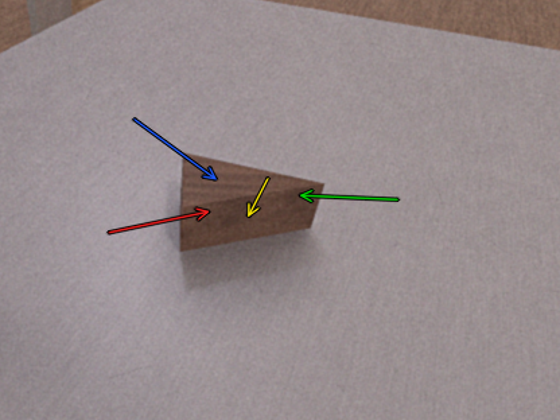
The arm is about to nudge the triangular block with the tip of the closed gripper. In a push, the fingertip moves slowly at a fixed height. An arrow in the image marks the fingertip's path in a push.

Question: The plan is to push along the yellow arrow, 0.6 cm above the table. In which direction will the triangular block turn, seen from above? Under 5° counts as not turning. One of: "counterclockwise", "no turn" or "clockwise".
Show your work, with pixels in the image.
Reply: The push goes from [267, 178] to [248, 215].
In the image, it goes mostly down.
The center of mass is at [226, 202]. Projected to the push's height, it's at [224, 212].
The push's line passes right of the center of mass.
Pushing down, right of the center of mass, turns it clockwise.
Answer: clockwise
